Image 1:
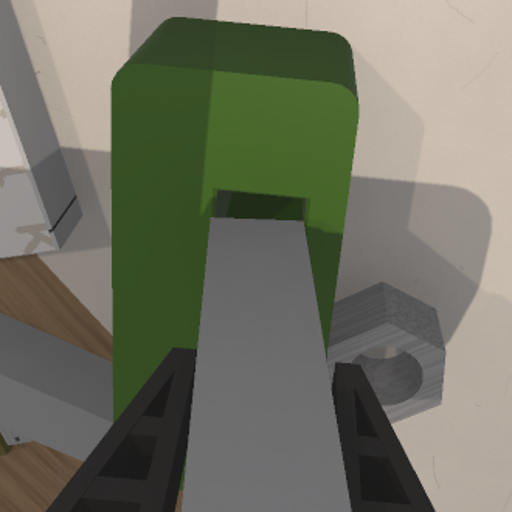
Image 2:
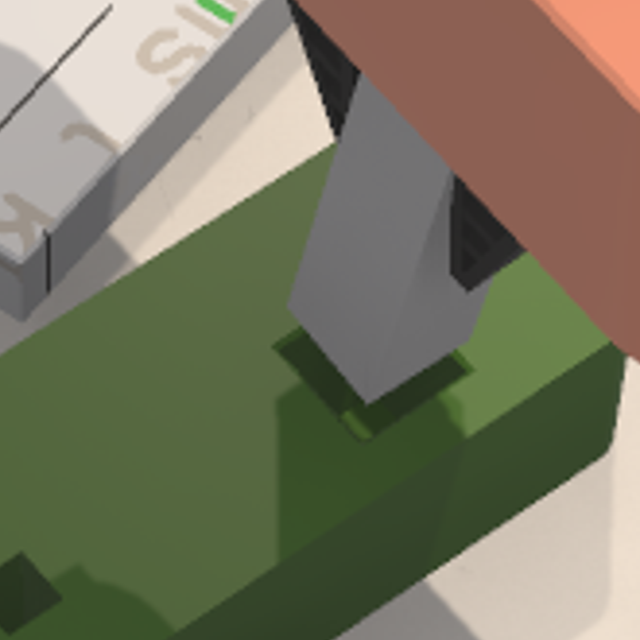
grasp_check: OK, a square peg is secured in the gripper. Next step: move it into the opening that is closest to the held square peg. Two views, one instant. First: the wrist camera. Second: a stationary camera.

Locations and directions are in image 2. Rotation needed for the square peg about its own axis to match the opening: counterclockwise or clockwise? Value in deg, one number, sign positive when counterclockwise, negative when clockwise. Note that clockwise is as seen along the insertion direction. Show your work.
Across its tip, its midline runs from (338, 275) to (418, 372)
Matched to the opening, that would run from (338, 275) to (418, 372)
So it's rolled about 0°
Final answer: 0

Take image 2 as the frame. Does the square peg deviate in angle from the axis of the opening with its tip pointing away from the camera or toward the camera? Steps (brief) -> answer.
If it were straight, the square peg would be seen about 32° from end-on
It's seen about 30° from end-on
Its back end leans 32 - 30 = 2° toward the camera, so its tip points away from the camera
Final answer: Away

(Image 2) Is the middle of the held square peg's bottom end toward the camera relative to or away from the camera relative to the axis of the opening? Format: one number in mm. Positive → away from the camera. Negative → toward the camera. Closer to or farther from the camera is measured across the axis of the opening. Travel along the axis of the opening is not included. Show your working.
Image 2: tip at (378, 323), opening at (373, 358)
Image 1: tip at (254, 259), opening at (258, 234)
Let g be the gap along the axis, d the offset away from image 2's camera, and s the offset to the right in image 2
s ≈ 0.2 mm
In image 2 it looks 4.0 mm out along the axis: 0.52 g + 0.85 d = 4.0
In image 1 it looks 4.0 mm out along the axis: 0.58 g - 0.51 d - 0.64 s = 4.0
Solving: g = 7.3 mm, d = 0.2 mm
Final answer: 0.2

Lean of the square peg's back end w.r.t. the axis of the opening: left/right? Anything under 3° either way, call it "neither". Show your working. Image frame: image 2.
Tip at (378, 323)
30 mm back along its center line: (423, 194)
If it were straight, that would be at (391, 179)
The difference has a component of 32.8 px right
At about 9.13 px/mm, that's 32.8 / 9.13 = 3.6 mm
Its back end leans asin(3.6 / 30) = 7° that way, so its tip points left
Final answer: Right
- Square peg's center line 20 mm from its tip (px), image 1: (256, 346)
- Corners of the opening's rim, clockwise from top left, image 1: (216, 191), (306, 200), (298, 275), (212, 266)
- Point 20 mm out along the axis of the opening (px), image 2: (381, 265)
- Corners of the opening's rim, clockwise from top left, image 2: (278, 346), (383, 278), (468, 369), (362, 439)
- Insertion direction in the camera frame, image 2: [-0.08, 0.51, 0.86]
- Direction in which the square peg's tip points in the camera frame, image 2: [-0.19, 0.45, 0.87]
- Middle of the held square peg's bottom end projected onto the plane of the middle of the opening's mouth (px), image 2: (375, 357)
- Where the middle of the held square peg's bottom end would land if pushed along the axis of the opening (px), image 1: (258, 233)

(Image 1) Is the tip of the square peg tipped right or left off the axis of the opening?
Left

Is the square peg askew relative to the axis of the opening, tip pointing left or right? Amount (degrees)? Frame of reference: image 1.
Left, 7°
